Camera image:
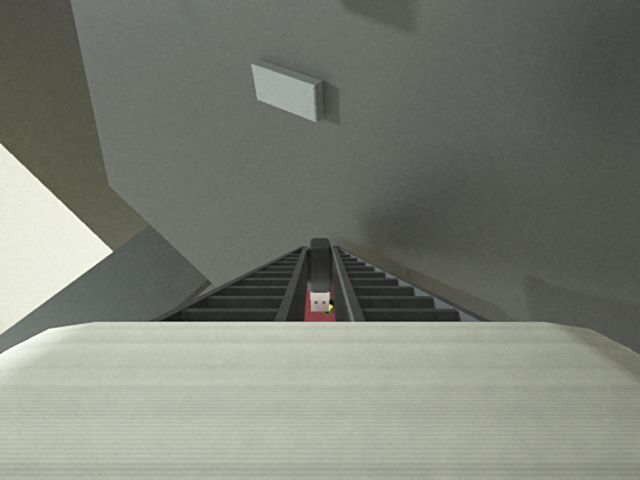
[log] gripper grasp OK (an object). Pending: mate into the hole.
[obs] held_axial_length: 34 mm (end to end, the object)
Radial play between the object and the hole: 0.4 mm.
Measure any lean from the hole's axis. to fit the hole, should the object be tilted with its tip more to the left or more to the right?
right
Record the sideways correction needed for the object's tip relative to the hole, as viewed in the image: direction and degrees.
Right, 9°
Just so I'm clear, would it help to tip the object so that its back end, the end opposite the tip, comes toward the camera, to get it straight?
Yes
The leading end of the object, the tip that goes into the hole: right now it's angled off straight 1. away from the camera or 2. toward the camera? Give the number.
2
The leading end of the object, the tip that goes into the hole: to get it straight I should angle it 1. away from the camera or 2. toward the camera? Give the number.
1
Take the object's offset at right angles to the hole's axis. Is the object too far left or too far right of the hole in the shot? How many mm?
Left, 2.7 mm
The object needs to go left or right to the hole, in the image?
Right
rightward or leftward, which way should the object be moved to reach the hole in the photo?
rightward
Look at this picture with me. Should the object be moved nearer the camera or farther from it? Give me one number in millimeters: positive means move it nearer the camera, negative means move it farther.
-2.7 mm
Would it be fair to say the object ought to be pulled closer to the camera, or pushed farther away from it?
pushed
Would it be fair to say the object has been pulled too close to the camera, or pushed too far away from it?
pulled
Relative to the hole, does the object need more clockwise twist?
Yes.
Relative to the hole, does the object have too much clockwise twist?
No.
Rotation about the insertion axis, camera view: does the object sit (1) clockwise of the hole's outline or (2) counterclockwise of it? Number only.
2
